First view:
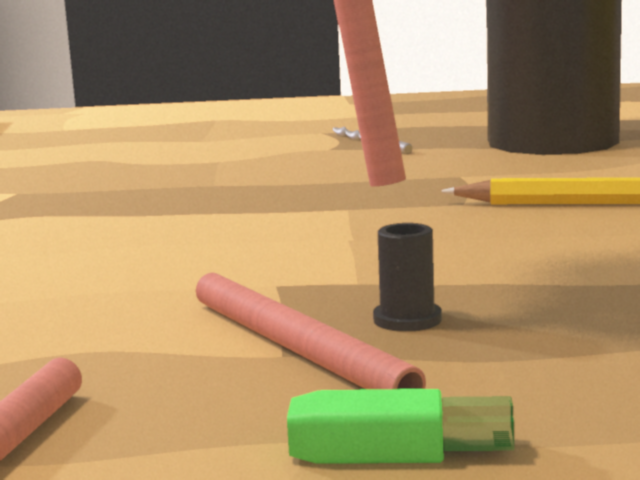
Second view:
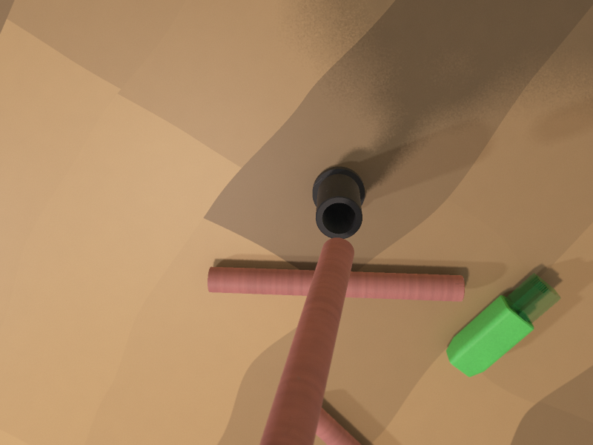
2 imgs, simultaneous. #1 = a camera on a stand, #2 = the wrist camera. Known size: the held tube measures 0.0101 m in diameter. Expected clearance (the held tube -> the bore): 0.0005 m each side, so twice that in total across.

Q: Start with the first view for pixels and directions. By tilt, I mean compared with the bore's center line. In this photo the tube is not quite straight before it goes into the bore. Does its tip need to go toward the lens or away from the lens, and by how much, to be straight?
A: Away from the lens, 3°

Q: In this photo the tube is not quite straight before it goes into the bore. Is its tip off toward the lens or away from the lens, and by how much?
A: Toward the lens, 3°

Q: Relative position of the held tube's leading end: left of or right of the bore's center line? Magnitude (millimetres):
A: left, 4 mm

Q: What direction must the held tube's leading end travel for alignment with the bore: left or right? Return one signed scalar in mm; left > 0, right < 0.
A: -4

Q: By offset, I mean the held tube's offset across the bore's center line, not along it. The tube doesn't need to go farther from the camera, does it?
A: Yes, it does.

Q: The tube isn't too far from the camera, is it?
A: No, it isn't.
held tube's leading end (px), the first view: (388, 181)
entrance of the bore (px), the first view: (405, 229)
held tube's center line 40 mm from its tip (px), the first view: (360, 37)
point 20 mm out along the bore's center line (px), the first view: (403, 159)
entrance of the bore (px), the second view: (339, 218)
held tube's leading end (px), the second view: (338, 251)
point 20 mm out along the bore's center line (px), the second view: (339, 243)
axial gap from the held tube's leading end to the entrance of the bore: 15 mm
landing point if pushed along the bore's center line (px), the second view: (337, 233)
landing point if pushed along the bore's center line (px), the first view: (389, 232)
